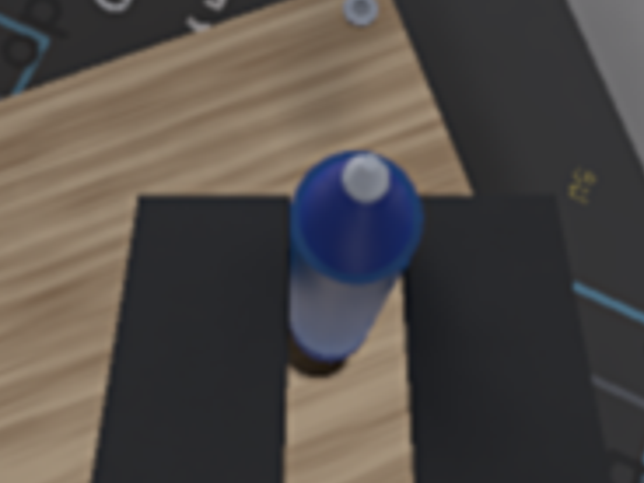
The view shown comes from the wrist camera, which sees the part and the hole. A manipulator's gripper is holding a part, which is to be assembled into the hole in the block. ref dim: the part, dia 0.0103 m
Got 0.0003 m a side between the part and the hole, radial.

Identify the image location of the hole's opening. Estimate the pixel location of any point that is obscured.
(318, 339)
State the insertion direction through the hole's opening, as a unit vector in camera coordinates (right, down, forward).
[-0.06, 0.38, 0.92]
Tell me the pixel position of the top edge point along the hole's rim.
(318, 301)
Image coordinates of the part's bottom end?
(329, 320)
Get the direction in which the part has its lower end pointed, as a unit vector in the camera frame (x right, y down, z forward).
[-0.02, 0.37, 0.93]
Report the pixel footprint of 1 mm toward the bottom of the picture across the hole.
7.2
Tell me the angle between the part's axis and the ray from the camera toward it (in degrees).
5
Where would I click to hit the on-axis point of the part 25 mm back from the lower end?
(335, 299)
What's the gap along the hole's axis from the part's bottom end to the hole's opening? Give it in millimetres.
Unclear when looking along the axis: probably 9 to 33 mm. A look from the side would help.
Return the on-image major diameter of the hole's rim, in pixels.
77
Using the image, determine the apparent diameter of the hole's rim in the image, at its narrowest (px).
73
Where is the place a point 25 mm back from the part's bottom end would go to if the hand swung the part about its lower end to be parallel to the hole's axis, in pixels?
(343, 297)
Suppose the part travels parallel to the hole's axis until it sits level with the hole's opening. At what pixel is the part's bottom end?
(318, 339)
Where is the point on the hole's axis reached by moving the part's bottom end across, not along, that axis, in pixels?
(329, 320)
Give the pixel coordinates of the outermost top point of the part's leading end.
(329, 287)
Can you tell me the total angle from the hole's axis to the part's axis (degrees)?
2
